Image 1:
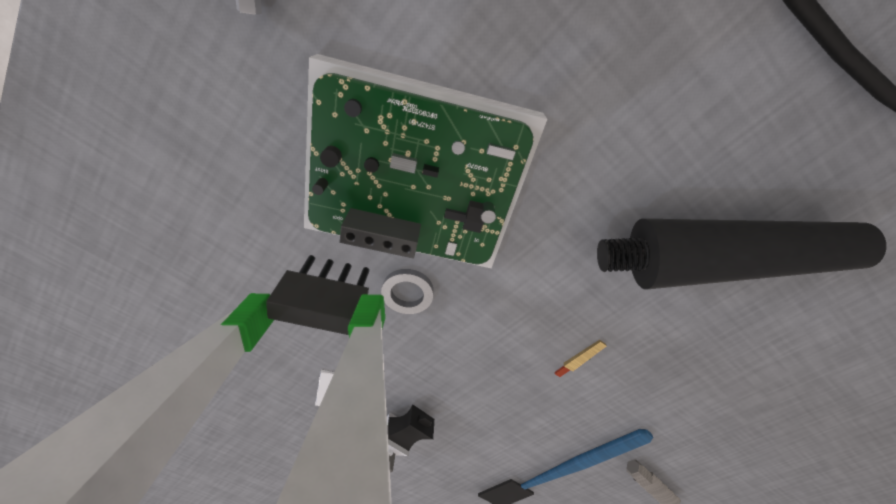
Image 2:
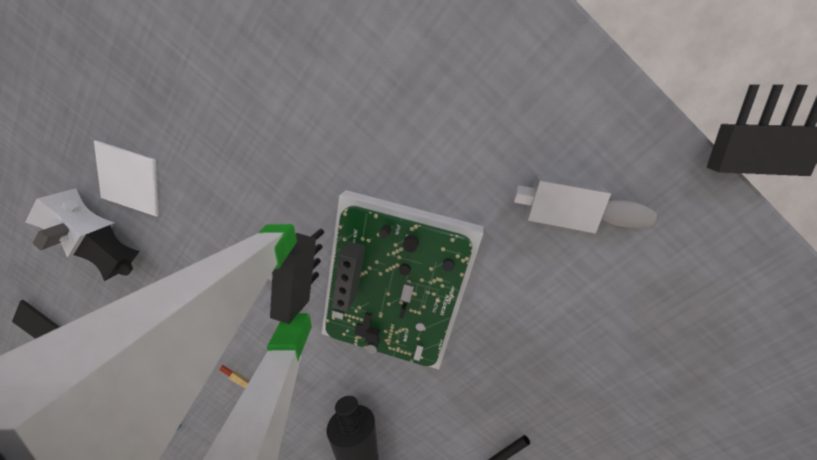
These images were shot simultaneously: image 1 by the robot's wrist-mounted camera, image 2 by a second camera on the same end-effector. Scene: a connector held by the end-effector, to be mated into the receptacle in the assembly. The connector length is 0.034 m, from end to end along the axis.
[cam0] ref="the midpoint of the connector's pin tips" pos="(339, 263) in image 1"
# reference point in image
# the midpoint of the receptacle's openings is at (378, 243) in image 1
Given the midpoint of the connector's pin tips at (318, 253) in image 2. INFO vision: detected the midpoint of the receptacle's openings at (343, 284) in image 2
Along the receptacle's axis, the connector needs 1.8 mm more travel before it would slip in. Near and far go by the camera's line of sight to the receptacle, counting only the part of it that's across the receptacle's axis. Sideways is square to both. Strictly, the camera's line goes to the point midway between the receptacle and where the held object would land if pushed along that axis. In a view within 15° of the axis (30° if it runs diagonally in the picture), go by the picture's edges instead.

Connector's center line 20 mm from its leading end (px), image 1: (324, 294)
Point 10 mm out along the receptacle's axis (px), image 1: (373, 256)
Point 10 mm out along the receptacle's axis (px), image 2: (335, 295)
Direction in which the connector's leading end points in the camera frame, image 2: [0.21, -0.35, 0.91]
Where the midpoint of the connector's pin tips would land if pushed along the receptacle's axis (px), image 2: (320, 251)
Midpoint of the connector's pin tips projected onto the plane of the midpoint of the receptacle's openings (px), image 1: (340, 261)
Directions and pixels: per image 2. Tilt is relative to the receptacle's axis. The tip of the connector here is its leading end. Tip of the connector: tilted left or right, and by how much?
Right by 2°
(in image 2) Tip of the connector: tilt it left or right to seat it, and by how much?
Left by 2°
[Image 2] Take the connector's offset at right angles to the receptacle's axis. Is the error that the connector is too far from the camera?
No
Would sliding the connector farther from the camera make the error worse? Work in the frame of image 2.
No
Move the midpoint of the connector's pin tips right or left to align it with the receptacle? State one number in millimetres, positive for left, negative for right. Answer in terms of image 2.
-19.1
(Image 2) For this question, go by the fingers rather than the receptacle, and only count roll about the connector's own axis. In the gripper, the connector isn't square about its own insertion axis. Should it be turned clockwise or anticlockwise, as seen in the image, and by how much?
anticlockwise, 13°
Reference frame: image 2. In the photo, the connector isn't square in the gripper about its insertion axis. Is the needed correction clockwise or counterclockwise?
Counterclockwise
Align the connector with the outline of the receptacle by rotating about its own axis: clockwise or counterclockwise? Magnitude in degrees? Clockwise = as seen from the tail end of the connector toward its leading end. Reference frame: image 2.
0°
